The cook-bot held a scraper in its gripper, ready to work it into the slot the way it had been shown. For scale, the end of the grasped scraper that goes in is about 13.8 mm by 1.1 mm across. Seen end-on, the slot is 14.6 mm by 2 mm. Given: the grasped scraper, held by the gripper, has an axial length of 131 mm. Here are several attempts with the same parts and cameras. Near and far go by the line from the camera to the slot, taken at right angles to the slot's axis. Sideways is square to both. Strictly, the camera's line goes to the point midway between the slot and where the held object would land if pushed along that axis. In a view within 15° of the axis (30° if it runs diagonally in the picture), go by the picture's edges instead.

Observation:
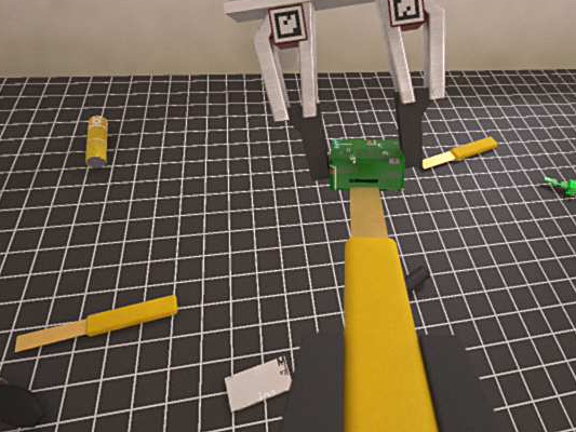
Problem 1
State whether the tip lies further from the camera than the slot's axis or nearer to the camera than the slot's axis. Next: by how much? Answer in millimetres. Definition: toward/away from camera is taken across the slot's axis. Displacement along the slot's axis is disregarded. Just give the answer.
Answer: 0 mm
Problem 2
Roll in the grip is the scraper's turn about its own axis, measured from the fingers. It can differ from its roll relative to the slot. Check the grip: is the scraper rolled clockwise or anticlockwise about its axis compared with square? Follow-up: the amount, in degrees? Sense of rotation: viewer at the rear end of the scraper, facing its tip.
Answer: 0 deg
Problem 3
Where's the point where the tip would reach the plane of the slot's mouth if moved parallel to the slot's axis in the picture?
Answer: (363, 180)
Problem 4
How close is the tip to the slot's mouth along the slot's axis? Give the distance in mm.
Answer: 9 mm

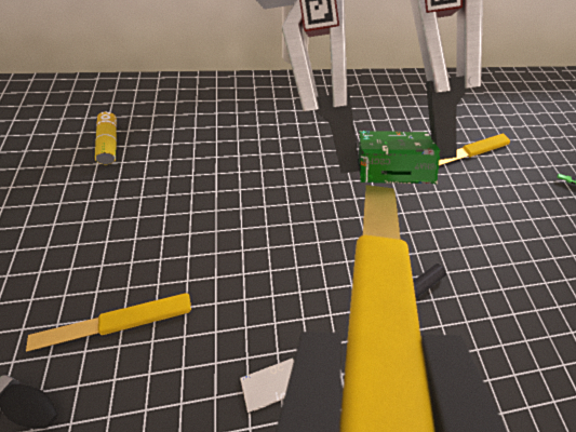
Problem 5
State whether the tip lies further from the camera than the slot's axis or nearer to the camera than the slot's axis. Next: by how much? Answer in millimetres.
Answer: Further, 3 mm
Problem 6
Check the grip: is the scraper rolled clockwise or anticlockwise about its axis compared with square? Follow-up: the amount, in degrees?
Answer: Clockwise, 5 deg
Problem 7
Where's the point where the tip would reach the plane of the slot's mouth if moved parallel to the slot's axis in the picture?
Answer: (379, 183)
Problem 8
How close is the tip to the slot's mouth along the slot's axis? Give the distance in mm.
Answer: 4 mm

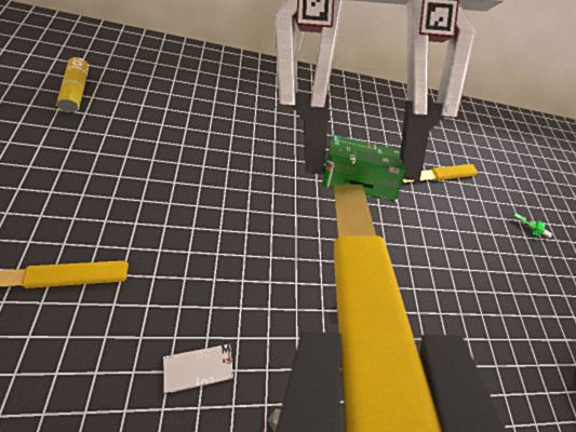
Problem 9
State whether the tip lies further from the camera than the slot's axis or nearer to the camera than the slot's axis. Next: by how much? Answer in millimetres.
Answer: 0 mm
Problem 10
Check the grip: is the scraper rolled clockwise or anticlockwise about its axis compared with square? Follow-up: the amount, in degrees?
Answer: 0 deg
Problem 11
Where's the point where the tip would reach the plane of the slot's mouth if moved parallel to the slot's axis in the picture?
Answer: (348, 183)
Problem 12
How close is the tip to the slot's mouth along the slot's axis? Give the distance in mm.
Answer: 2 mm

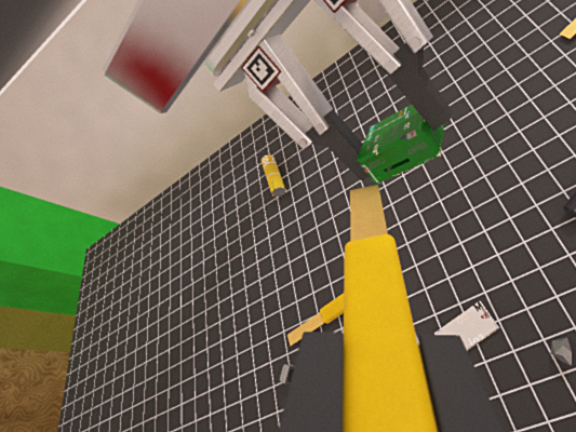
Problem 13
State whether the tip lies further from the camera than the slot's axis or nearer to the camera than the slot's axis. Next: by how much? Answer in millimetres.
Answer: Further, 10 mm
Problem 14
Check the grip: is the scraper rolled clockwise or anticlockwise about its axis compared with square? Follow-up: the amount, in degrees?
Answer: Anticlockwise, 14 deg
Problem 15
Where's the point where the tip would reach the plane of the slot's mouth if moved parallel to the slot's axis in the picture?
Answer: (369, 173)
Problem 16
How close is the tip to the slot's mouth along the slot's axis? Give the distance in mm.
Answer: 12 mm

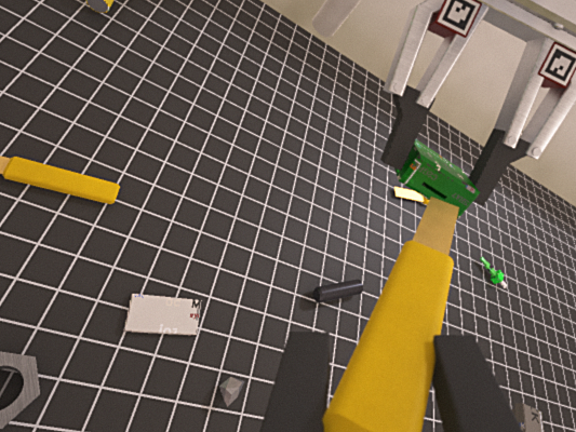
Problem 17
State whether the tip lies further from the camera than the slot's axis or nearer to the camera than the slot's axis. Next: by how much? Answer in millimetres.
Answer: Further, 3 mm
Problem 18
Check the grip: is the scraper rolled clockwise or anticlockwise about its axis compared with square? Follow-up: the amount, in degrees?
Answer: Clockwise, 15 deg
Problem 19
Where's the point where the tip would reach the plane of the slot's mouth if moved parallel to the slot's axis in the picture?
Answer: (439, 193)
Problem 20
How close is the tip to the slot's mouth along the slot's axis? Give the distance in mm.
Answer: 11 mm

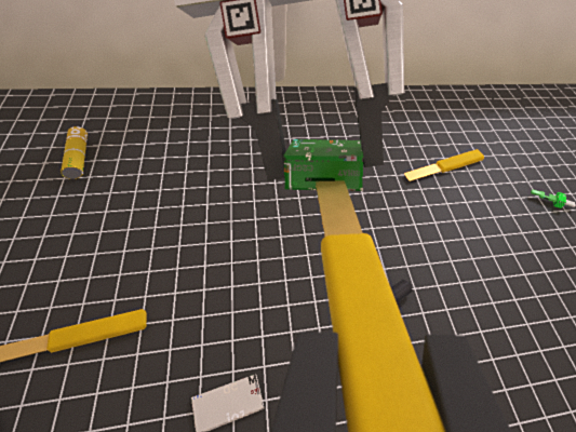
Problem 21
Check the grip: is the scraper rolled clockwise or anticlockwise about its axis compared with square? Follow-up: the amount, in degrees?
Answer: 0 deg
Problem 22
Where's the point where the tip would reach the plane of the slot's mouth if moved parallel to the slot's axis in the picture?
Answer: (330, 181)
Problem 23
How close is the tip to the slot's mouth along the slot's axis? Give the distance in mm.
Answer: 1 mm

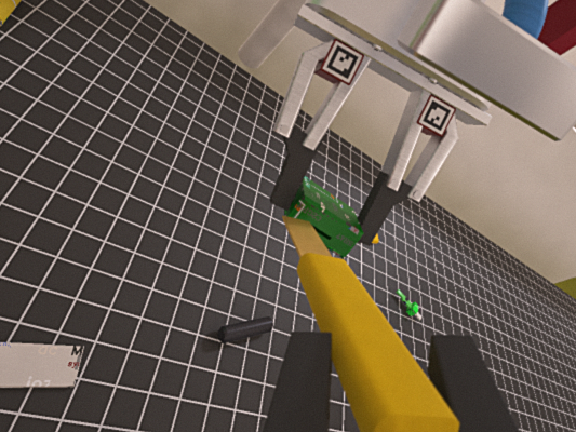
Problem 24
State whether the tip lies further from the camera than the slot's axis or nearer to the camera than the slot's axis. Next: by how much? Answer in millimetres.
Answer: Nearer, 10 mm
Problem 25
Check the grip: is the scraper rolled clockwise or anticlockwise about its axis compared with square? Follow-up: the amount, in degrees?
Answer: Clockwise, 17 deg
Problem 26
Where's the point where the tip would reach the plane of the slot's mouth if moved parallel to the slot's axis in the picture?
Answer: (295, 216)
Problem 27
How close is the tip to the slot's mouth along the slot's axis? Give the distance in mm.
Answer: 4 mm

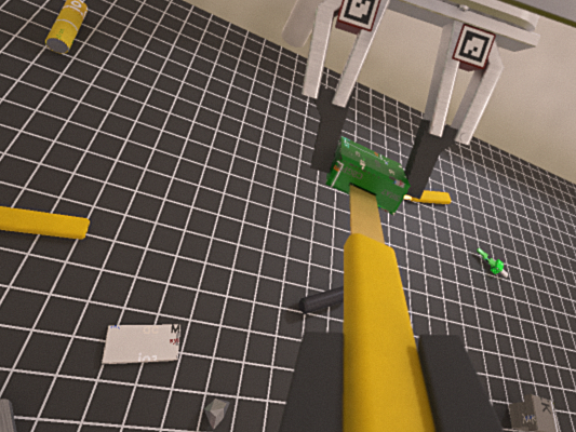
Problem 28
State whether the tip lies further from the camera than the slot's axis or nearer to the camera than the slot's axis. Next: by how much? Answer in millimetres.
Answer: 0 mm
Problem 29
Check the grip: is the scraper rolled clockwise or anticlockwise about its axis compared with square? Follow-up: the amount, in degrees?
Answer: Clockwise, 25 deg
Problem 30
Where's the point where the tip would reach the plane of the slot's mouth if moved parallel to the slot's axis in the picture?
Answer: (362, 190)
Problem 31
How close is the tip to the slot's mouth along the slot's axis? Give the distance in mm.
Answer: 1 mm
